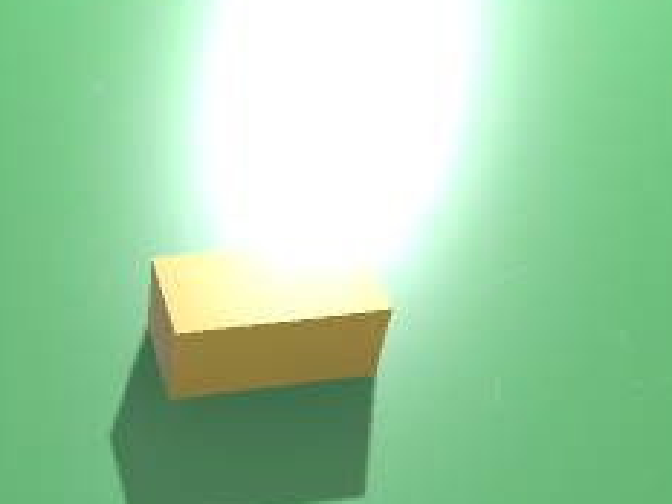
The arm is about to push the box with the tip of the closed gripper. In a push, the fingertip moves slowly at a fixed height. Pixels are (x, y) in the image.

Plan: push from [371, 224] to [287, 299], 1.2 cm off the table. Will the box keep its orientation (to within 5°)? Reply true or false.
false
